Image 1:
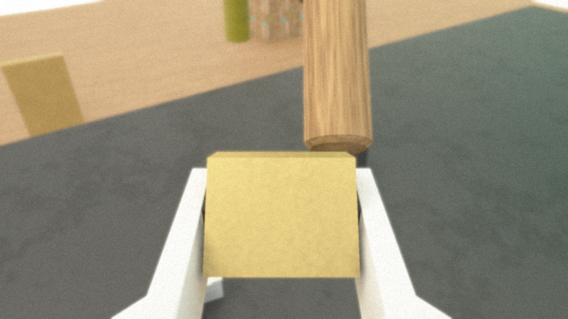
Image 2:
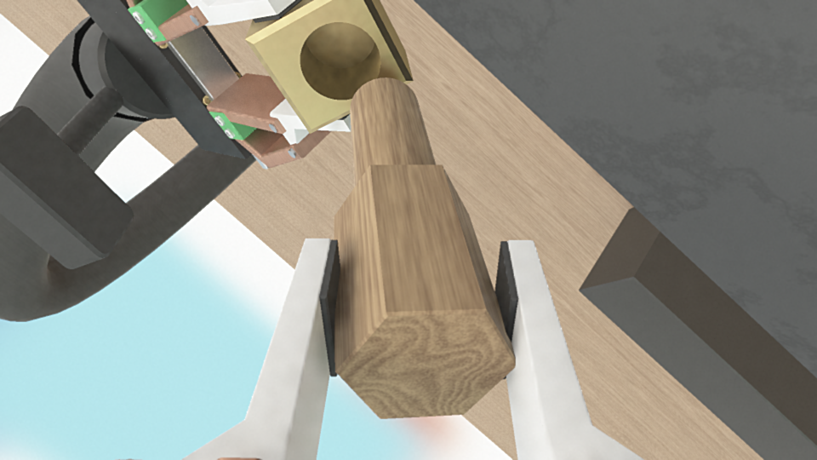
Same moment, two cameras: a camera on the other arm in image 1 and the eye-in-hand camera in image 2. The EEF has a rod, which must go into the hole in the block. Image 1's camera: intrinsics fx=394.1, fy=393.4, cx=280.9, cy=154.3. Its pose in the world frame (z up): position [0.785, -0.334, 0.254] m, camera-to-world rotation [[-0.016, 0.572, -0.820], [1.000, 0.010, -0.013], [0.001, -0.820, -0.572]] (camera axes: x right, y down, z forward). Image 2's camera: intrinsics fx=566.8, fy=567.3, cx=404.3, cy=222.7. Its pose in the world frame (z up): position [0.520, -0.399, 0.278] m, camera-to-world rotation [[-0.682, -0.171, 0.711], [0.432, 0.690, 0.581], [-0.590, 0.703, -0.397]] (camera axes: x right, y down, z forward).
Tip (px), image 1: (338, 148)
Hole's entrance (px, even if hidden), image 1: (285, 166)
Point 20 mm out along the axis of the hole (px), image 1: (284, 108)
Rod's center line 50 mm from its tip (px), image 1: (334, 20)
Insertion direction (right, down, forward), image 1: [0.00, 0.98, -0.21]
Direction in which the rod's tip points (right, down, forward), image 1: [-0.01, 0.98, -0.22]
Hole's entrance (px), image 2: (340, 62)
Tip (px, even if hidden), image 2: (384, 108)
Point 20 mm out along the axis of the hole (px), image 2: (340, 86)
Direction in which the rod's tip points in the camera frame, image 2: [-0.10, -0.60, 0.80]
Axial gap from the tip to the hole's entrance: 7.4 mm
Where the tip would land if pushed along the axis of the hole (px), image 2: (382, 99)
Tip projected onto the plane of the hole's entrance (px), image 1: (338, 169)

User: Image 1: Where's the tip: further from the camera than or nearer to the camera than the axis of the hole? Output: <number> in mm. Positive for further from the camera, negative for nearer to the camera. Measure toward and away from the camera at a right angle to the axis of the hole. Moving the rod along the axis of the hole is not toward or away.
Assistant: 7.9

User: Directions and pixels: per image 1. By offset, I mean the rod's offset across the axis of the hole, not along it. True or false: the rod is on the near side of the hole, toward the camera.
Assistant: False

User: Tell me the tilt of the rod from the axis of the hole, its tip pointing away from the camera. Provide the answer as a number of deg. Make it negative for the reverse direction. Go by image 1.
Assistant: -1

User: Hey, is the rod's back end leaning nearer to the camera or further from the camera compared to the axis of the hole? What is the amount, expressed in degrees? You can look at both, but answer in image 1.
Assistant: Further, 1°

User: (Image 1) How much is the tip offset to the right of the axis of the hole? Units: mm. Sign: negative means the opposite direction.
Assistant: 18.0

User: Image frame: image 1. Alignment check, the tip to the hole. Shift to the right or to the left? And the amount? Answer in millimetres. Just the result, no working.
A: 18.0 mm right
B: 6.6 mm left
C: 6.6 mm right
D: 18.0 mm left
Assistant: D

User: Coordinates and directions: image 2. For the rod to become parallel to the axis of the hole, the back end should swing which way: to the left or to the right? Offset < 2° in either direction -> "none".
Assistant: none

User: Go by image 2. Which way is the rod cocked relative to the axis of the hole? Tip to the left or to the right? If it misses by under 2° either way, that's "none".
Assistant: none
